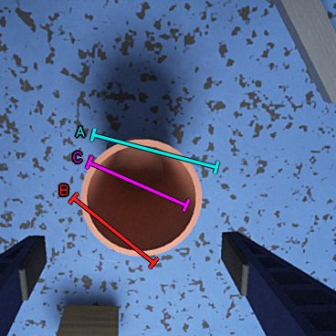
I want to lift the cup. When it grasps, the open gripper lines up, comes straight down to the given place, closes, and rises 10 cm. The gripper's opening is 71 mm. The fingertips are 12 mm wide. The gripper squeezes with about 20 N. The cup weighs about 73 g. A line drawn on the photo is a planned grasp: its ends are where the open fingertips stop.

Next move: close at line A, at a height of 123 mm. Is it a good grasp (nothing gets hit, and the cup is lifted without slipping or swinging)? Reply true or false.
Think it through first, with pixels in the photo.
Open fingertips: (93, 134) and (216, 167)
Way in: clear.
Between the pads: nothing. They close 8 mm short of it.
Answer: false
